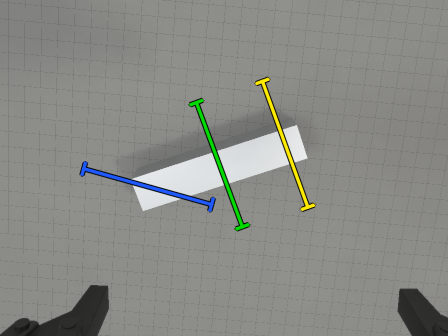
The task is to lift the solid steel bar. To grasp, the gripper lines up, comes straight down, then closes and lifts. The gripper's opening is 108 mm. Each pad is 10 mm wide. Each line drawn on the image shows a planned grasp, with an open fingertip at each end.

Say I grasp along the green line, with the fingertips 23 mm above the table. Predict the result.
It's held firmly, and lifts cleanly.
